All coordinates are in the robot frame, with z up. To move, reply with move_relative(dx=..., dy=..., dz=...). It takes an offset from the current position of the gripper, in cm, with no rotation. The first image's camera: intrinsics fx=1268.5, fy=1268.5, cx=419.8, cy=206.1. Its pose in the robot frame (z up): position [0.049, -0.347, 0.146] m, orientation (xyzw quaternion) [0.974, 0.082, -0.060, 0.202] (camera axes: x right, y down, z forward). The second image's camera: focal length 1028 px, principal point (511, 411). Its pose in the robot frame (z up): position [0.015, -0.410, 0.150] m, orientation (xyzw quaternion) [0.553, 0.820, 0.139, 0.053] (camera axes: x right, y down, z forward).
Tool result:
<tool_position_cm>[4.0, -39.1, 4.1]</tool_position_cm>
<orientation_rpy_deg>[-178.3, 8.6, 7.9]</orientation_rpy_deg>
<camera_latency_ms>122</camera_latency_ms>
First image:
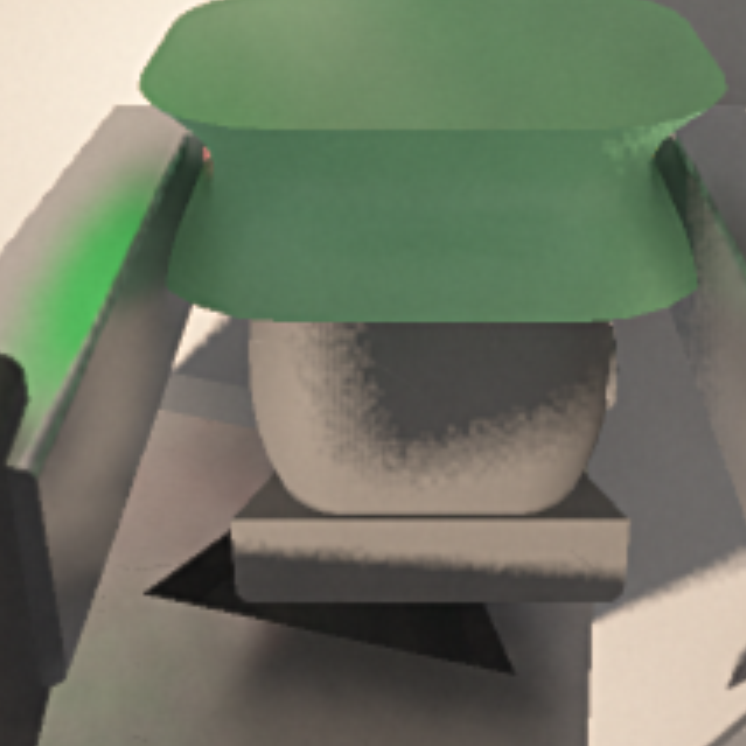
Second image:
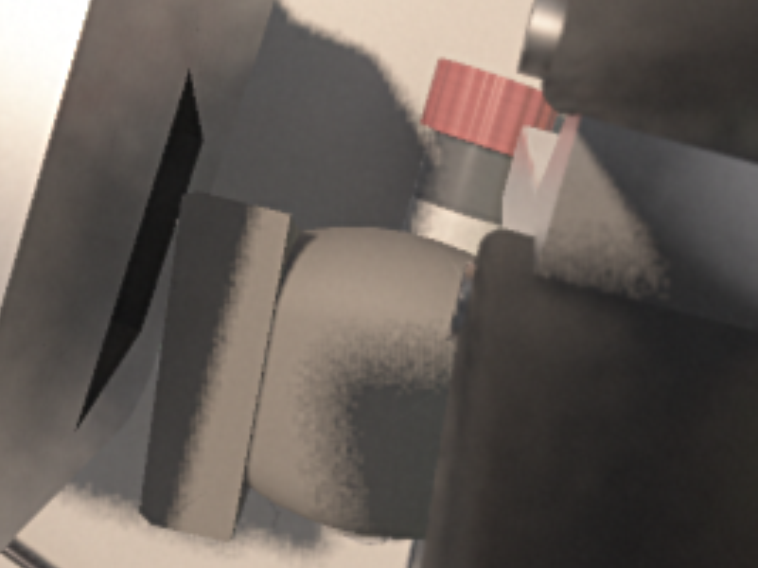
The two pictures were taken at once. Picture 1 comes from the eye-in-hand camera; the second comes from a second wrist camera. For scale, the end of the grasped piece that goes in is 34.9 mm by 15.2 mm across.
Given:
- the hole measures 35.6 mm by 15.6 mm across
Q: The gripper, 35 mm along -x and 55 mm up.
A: move_relative(dx=-3.5, dy=0.0, dz=5.5)
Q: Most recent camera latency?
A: 122 ms
